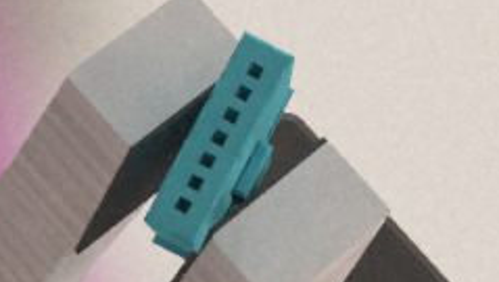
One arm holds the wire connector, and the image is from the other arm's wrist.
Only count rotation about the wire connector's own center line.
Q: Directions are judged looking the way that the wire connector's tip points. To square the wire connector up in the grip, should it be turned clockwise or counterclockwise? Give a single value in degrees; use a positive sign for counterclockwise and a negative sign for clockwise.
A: 20
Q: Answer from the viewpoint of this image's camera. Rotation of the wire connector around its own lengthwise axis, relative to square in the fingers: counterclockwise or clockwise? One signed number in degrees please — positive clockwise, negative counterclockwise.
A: -20
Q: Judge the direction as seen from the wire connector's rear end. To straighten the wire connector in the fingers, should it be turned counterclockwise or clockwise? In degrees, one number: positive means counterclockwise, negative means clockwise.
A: 20
